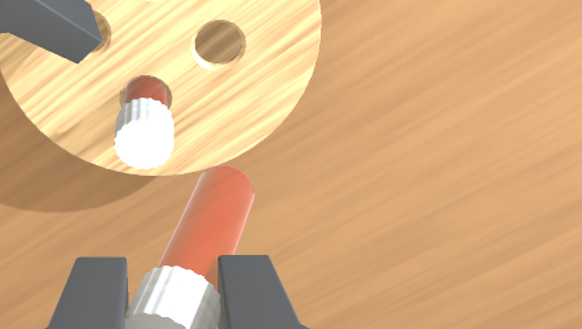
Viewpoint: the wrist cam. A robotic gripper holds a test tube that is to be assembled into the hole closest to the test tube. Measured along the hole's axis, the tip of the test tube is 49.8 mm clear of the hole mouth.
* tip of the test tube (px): [227, 186]
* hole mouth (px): [218, 45]
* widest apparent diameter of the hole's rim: 48 px
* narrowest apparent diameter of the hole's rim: 43 px
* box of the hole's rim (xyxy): [194, 23, 242, 67]
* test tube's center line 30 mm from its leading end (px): [179, 300]
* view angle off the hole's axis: 25°
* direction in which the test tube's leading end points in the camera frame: [0.34, -0.56, 0.75]
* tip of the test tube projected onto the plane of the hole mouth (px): [211, 70]
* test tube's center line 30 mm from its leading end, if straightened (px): [242, 297]

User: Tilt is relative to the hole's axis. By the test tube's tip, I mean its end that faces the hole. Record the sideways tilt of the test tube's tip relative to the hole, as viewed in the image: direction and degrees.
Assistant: Right, 20°

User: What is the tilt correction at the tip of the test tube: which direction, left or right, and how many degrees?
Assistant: Left, 20°

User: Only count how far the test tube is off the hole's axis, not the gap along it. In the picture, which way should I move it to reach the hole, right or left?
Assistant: right

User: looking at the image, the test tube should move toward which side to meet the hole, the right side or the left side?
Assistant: the right side

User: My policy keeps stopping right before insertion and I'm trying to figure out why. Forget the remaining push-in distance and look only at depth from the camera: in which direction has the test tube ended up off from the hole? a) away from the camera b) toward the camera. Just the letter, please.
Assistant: a
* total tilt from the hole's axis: 20°
